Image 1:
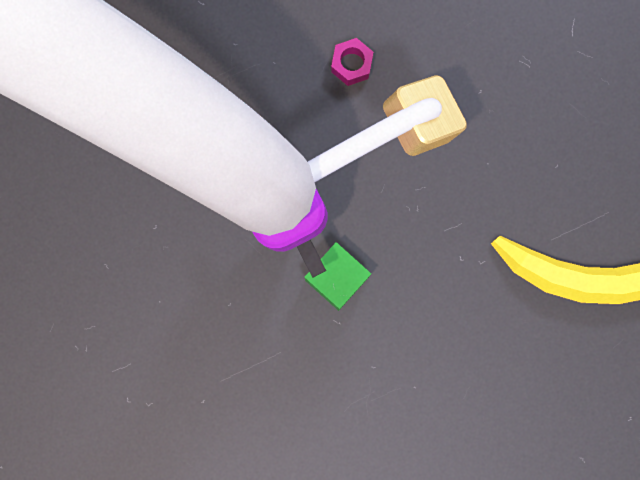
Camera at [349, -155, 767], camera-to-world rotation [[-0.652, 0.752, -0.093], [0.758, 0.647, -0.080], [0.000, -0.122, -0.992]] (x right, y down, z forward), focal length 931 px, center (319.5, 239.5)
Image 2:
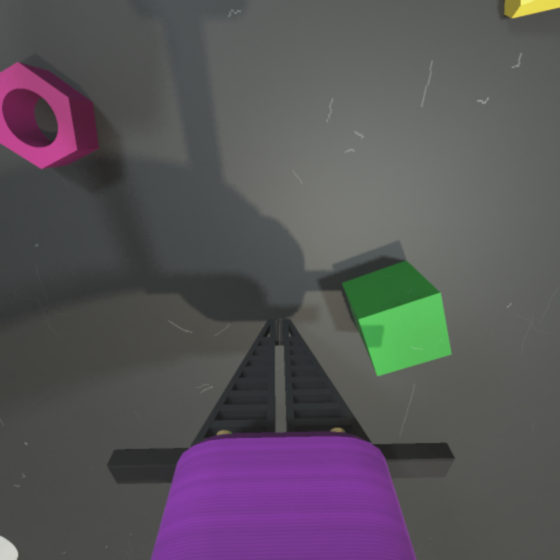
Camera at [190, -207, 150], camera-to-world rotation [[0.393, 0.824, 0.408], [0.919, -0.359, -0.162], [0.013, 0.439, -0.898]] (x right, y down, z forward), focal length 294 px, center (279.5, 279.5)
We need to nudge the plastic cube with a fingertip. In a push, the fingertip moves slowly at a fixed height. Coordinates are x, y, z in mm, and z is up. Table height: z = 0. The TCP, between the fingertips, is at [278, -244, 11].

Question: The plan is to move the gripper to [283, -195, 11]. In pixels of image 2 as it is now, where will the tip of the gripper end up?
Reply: [364, 299]

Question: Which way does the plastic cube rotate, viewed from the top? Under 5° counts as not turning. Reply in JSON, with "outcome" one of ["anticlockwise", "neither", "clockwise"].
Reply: {"outcome": "clockwise"}
